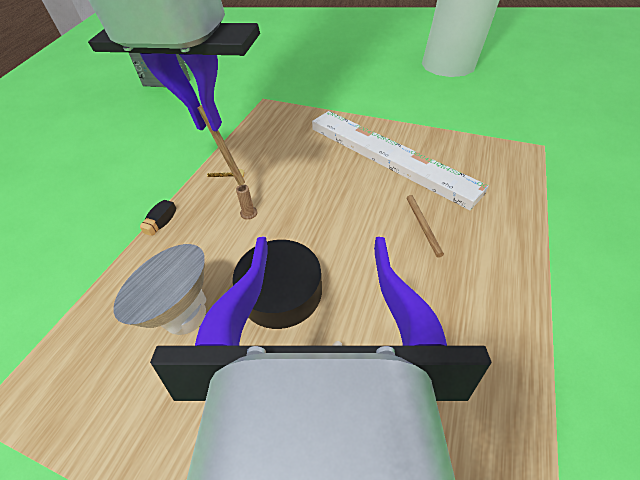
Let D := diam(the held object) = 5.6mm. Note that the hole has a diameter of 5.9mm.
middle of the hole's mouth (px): (242, 188)
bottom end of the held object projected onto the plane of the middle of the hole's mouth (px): (242, 186)
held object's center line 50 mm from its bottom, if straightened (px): (225, 124)
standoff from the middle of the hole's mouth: 4 mm

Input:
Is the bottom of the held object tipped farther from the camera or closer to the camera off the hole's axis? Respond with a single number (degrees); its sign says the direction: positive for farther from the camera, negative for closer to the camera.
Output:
-11

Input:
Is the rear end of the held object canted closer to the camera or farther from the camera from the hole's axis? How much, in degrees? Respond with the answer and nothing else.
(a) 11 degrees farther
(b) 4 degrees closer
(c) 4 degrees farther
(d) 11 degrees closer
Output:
a
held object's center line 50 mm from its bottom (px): (209, 122)

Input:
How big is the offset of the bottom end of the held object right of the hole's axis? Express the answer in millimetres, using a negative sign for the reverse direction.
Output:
1

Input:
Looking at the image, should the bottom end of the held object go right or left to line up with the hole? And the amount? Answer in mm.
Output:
left, 1 mm
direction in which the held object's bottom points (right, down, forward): [0.28, 0.71, 0.65]

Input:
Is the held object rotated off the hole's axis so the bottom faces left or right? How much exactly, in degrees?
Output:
right, 11 degrees
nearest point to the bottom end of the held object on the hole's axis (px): (241, 184)
